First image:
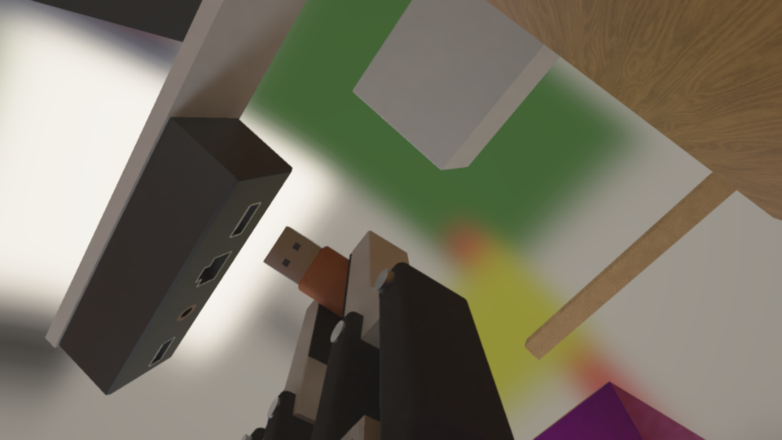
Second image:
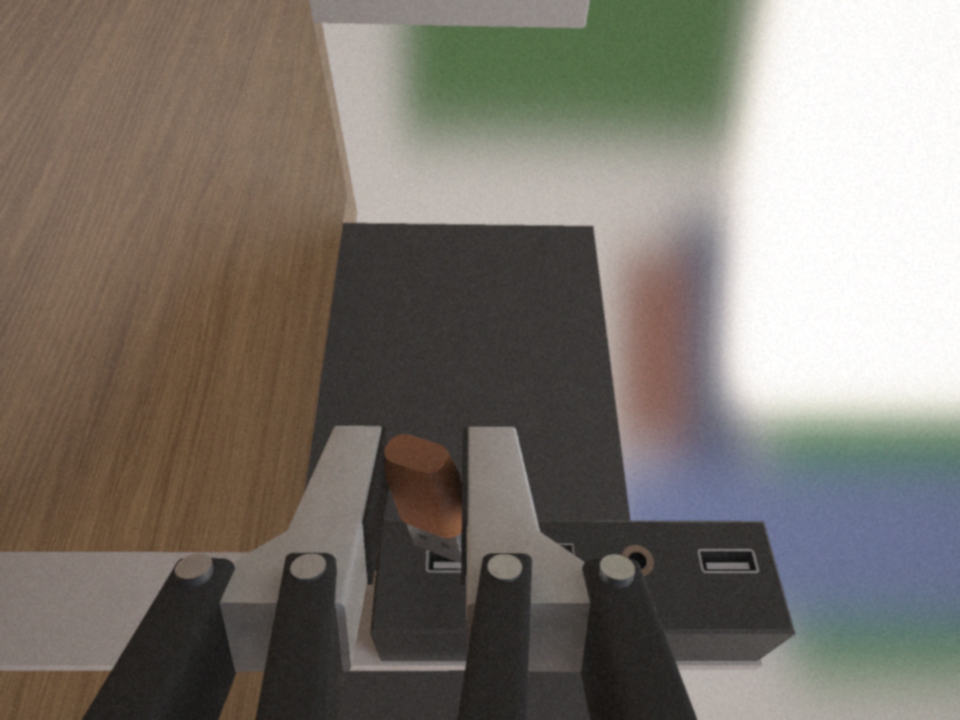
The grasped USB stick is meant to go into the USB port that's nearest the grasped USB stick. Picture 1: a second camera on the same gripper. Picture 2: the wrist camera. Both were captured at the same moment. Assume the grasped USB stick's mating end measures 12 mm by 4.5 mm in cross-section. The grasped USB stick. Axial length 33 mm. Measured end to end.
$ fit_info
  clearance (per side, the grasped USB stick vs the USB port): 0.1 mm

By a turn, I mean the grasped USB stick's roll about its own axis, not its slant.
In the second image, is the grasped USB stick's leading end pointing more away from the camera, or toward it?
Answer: away

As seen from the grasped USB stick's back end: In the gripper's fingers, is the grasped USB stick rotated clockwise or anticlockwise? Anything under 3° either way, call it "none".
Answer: clockwise
